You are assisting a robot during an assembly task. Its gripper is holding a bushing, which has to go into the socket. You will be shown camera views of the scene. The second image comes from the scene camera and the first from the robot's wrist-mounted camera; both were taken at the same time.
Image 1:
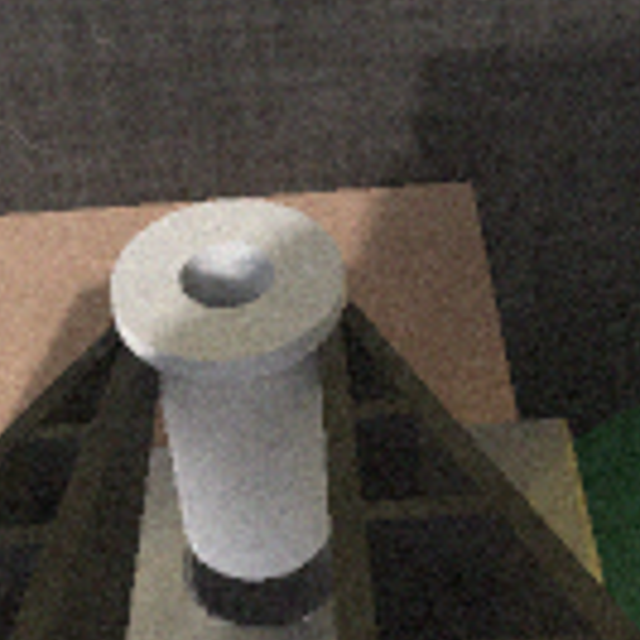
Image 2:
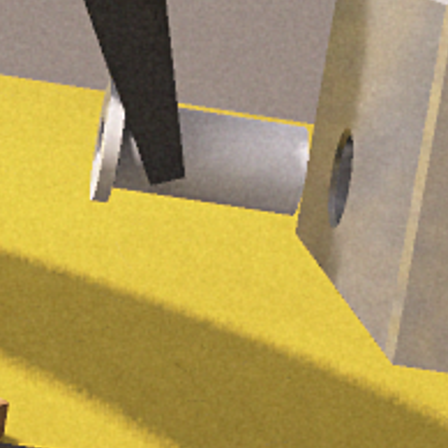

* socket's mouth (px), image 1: (264, 559)
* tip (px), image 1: (259, 517)
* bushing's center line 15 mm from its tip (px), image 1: (241, 387)
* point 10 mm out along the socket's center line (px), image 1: (254, 480)
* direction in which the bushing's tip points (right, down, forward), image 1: [0.07, 0.76, 0.65]
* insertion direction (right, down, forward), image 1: [0.07, 0.76, 0.65]
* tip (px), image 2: (298, 171)
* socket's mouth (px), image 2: (340, 178)
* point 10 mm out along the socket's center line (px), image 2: (265, 166)
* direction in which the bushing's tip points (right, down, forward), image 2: [0.99, 0.16, 0.06]
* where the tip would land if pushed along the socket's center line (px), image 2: (340, 177)
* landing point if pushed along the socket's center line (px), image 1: (264, 560)

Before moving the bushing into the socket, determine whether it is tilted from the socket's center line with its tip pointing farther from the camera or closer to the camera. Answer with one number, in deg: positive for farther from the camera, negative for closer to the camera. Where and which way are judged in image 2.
0
